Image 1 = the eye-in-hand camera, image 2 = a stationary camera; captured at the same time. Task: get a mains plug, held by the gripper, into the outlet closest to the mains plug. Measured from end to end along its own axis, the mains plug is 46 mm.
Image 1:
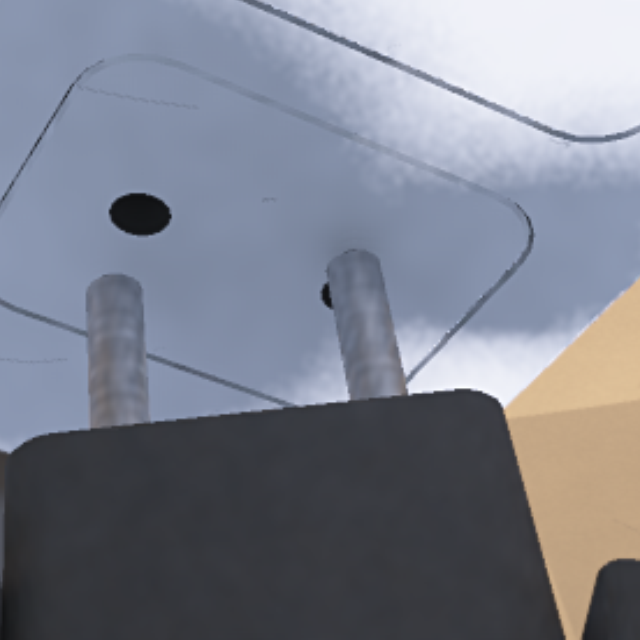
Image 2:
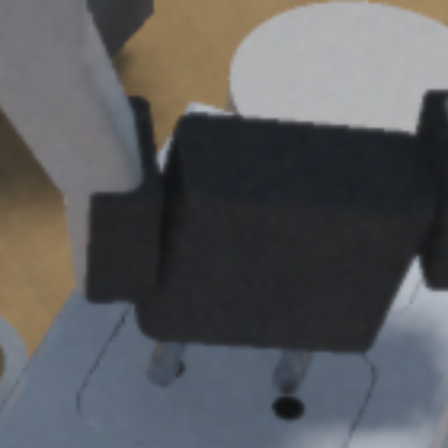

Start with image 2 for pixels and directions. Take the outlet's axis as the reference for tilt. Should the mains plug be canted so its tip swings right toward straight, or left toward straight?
Right
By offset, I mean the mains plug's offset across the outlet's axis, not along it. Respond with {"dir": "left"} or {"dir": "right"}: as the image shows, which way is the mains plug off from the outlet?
{"dir": "left"}
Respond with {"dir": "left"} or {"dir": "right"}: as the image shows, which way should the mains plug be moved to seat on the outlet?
{"dir": "right"}
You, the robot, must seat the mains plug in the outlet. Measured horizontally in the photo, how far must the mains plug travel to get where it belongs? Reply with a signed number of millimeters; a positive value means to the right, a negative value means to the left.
+1 mm
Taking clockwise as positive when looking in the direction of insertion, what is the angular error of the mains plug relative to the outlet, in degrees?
-28°
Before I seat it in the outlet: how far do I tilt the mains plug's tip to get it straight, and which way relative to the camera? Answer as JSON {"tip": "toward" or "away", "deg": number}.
{"tip": "toward", "deg": 2}
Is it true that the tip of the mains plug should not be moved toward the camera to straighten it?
No
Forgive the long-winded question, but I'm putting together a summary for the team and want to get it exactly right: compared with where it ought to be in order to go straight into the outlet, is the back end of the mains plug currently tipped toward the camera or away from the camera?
Toward
